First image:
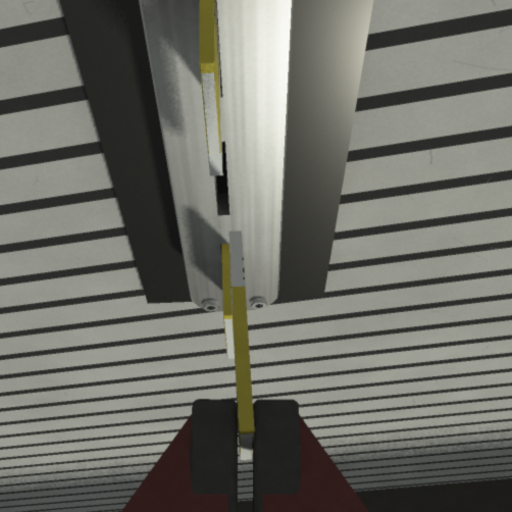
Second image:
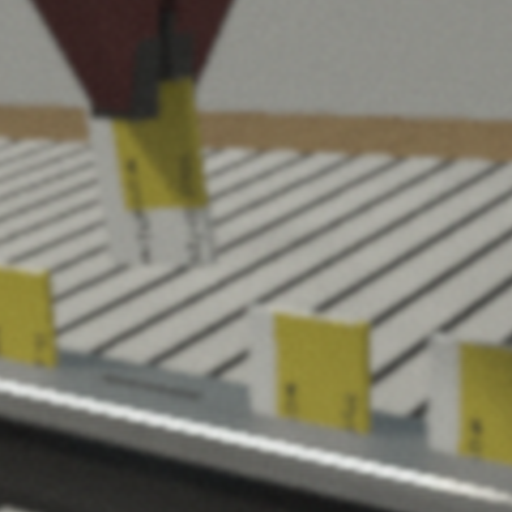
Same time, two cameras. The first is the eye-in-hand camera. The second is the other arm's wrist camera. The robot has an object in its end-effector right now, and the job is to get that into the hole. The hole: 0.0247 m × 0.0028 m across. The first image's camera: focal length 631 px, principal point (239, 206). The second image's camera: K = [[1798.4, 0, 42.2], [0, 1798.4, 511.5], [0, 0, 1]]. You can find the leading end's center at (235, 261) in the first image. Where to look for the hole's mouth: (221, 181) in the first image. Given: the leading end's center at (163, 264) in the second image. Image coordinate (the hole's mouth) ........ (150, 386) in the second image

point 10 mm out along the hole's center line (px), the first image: (222, 218)
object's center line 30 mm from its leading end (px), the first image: (245, 433)
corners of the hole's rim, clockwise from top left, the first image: (211, 141), (225, 141), (229, 215), (217, 215)
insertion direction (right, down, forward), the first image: [-0.03, -0.79, 0.61]
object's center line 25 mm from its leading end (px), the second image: (142, 124)
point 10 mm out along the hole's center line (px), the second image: (147, 335)
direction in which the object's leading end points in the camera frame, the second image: [0.17, 0.94, 0.31]
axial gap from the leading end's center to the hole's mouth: 25.0 mm
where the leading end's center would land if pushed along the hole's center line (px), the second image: (170, 396)
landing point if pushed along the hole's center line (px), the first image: (232, 158)
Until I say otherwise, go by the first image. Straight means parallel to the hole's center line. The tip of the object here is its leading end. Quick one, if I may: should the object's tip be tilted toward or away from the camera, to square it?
Away
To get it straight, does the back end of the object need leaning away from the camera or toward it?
Toward the camera
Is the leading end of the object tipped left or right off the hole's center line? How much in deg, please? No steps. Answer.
left, 1°
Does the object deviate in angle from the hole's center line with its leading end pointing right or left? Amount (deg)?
left, 1°
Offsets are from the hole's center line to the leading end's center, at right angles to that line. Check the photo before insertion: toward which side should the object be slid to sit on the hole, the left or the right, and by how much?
The left, 2.4 mm
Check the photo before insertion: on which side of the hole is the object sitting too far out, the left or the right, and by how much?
The right, 2.4 mm
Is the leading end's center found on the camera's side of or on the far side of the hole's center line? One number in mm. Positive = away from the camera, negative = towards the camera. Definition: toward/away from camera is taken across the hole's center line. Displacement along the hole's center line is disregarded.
-7.1
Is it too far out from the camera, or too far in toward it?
Too far in toward the camera, 7.1 mm.
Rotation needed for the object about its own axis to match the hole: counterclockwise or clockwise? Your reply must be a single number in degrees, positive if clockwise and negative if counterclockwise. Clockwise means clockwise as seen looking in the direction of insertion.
-1
